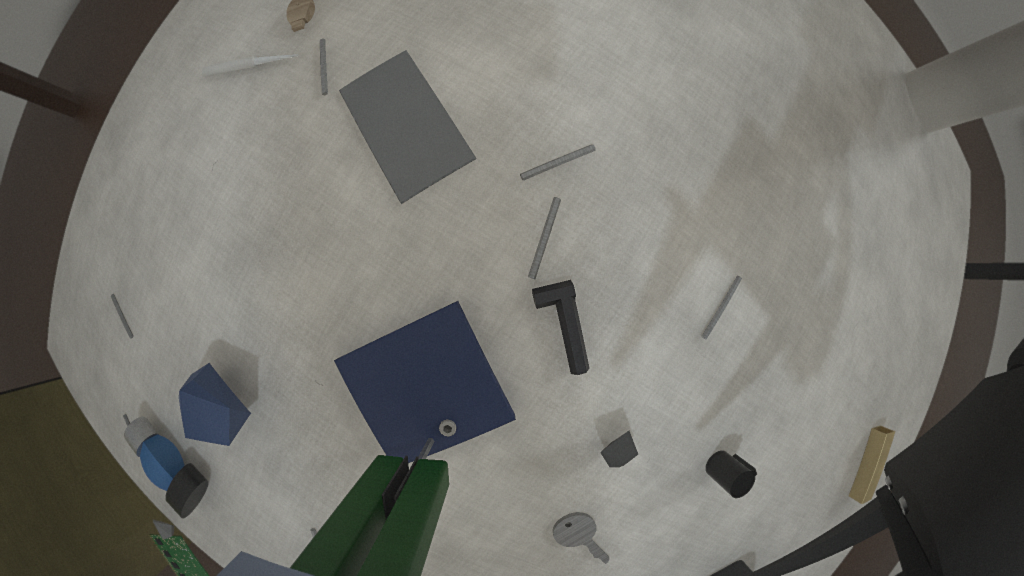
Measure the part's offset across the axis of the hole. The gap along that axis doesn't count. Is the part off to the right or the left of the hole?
It's off to the left.
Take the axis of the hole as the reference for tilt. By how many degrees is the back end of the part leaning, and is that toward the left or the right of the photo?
3°, toward the left.
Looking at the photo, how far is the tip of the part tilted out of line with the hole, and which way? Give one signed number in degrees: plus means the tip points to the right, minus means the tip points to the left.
3°
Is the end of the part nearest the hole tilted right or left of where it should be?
right
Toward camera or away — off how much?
9 mm away from the camera.
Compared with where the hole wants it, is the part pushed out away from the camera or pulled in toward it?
Pushed out
